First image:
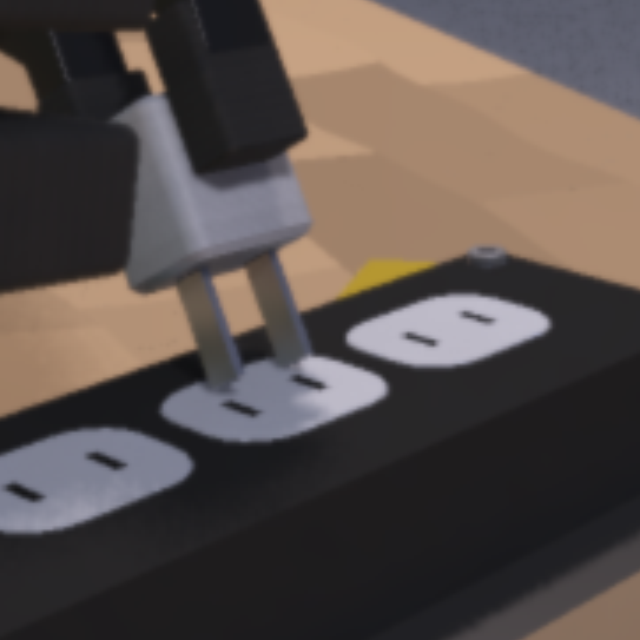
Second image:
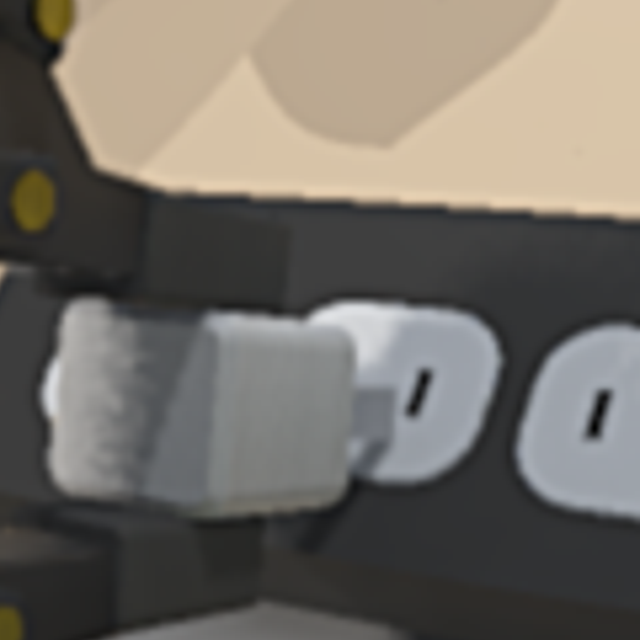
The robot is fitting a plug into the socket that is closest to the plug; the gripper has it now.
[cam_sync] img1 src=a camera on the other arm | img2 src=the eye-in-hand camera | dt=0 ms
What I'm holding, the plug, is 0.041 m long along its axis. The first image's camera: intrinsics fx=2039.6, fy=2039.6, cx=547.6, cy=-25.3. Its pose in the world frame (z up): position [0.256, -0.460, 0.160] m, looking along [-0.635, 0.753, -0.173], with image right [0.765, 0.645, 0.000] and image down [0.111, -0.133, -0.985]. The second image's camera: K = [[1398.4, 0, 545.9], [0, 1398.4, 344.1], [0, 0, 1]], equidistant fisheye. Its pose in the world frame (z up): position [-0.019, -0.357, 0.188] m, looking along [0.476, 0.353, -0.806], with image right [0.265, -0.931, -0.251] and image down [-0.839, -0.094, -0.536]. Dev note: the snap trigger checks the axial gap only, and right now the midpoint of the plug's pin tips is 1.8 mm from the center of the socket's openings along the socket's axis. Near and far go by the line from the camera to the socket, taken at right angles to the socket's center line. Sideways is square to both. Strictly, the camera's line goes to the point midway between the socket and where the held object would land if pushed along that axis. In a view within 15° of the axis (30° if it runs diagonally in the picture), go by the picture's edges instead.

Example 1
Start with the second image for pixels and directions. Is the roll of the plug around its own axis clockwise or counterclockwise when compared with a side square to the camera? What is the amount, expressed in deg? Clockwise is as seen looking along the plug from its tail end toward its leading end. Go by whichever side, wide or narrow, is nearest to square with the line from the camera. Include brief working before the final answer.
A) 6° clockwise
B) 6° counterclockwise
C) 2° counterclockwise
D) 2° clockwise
Across its leading end, its midline runs from (344, 432) to (349, 380)
Square to the camera, that would run from (346, 432) to (346, 380)
So it's rolled about 6° clockwise
Answer: A

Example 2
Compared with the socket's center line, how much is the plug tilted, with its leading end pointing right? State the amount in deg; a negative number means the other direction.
24

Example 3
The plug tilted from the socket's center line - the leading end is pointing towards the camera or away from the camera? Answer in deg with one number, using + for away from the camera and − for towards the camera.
19

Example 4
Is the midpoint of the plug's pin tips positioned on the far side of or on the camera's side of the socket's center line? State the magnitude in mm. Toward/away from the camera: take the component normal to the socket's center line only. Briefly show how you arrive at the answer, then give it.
The second image: leading end at (346, 406), socket at (373, 387)
The first image: leading end at (264, 373), socket at (275, 395)
Let g be the gap along the axis, d the offset away from the second image's camera, and s the offset to the right in the second image
s ≈ -4.0 mm
In the second image it looks -0.1 mm out along the axis: 0.62 g + 0.78 d + 0.01 s = -0.1
In the first image it looks 3.1 mm out along the axis: 0.93 g + 0.01 d - 0.36 s = 3.1
Solving: g = 1.8 mm, d = -1.5 mm
Answer: camera's side, 1.5 mm

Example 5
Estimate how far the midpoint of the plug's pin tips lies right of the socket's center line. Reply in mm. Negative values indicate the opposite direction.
-4.0

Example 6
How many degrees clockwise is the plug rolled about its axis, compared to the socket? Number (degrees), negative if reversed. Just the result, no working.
0
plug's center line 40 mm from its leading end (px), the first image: (171, 113)
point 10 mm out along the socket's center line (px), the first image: (273, 327)
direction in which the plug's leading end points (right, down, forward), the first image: [0.36, 0.91, -0.20]
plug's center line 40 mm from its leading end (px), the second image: (137, 406)
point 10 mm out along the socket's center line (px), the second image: (343, 344)
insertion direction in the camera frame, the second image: [0.25, 0.54, 0.81]
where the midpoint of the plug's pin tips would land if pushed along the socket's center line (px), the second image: (352, 413)
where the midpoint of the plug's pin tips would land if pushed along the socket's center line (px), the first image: (264, 385)

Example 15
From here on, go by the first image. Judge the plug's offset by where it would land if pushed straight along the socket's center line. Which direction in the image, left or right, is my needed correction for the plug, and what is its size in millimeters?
Right, 1.5 mm
